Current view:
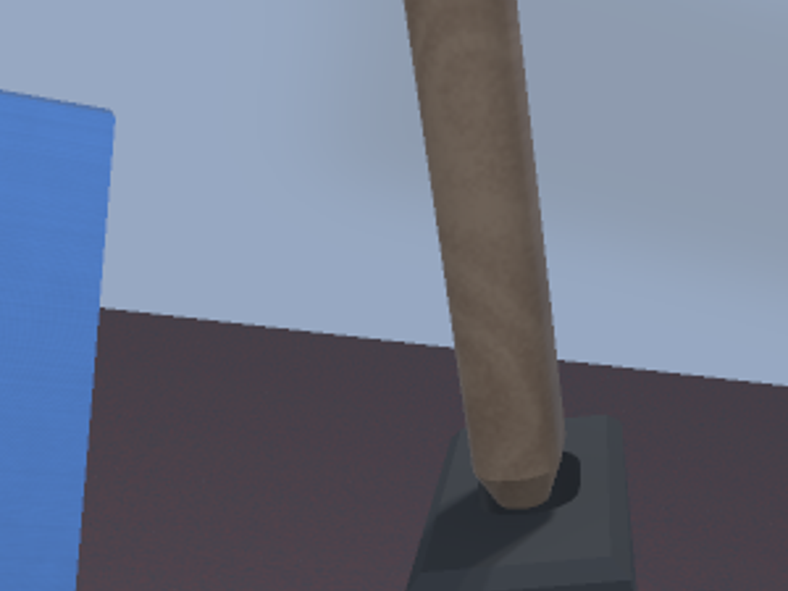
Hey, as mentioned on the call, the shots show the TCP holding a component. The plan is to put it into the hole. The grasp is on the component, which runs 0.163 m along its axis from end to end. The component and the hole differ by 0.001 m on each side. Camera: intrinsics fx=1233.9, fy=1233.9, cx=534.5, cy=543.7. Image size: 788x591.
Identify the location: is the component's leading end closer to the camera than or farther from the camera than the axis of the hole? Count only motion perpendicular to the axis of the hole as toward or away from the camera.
closer

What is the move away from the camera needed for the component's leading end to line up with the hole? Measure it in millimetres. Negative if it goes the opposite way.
+3.7
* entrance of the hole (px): (529, 480)
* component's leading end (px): (525, 489)
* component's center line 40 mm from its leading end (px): (467, 43)
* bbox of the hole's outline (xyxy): [475, 449, 580, 515]
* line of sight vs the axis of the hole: 68°

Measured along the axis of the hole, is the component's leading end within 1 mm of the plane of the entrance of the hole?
yes
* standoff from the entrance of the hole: 0.5 mm
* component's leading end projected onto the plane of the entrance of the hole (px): (526, 495)
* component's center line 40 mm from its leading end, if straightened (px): (467, 43)
